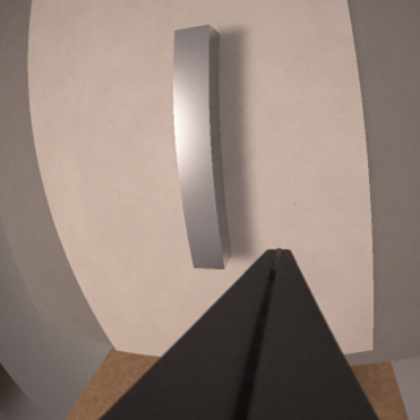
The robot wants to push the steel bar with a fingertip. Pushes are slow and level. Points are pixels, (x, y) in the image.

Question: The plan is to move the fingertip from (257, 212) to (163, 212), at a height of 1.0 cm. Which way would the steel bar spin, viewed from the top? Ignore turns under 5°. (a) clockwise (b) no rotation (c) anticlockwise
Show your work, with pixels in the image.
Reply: In the image, it goes mostly left.
The center of mass is at (199, 151).
The push's line passes below the center of mass.
Pushing left, below the center of mass, turns it clockwise.
Answer: a
